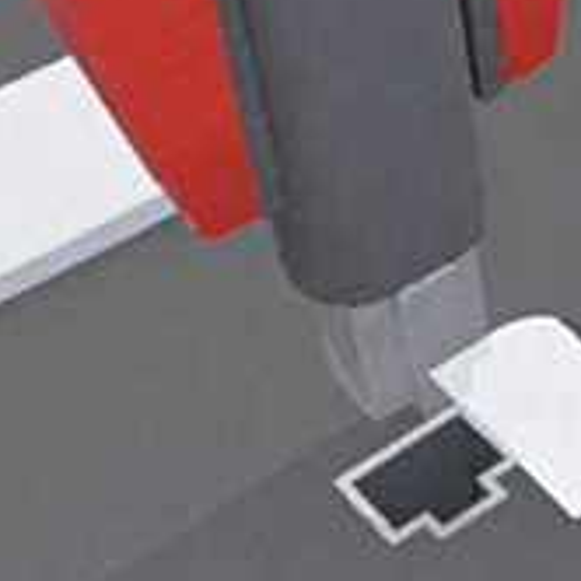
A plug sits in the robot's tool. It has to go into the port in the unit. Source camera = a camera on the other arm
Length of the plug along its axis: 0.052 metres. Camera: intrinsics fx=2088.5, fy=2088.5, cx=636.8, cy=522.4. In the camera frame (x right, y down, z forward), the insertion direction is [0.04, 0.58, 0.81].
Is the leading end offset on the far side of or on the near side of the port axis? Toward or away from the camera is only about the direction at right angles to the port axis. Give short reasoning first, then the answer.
Leading end at (412, 367), port at (428, 471)
Gap along the axis ≈ 10.0 mm
Pushed straight in, it lands at (427, 441)
Its miss has a component of 29.6 px to the far side
Scale that way ≈ 9.07 px/mm
Offset = 29.6 / 9.07 = 3.3 mm
Answer: Far side
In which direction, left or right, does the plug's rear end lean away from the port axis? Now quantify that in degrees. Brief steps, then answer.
Leading end at (412, 367)
30 mm back along its center line: (356, 92)
If it were straight, that would be at (361, 98)
The difference has a component of 3.5 px left
At about 14.01 px/mm, that's 3.5 / 14.01 = 0.2 mm
Its rear end leans asin(0.2 / 30) = 0° that way
Answer: 0 degrees
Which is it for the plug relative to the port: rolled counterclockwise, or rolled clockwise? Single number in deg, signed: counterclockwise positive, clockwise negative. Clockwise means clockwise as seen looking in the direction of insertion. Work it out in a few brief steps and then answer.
Across its leading end, its midline runs from (354, 401) to (470, 334)
Matched to the port, that would run from (355, 403) to (468, 332)
So it's rolled about 3° clockwise
Answer: -3
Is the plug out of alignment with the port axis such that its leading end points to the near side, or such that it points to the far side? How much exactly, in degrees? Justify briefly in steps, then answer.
If it were straight, the plug would be seen about 41° from end-on
It's seen about 42° from end-on
Its rear end leans 42 - 41 = 1° to the far side, so its leading end points to the near side
Answer: 1 degree to the near side
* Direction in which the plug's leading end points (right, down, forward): [0.05, 0.60, 0.80]
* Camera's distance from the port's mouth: 18.1 cm
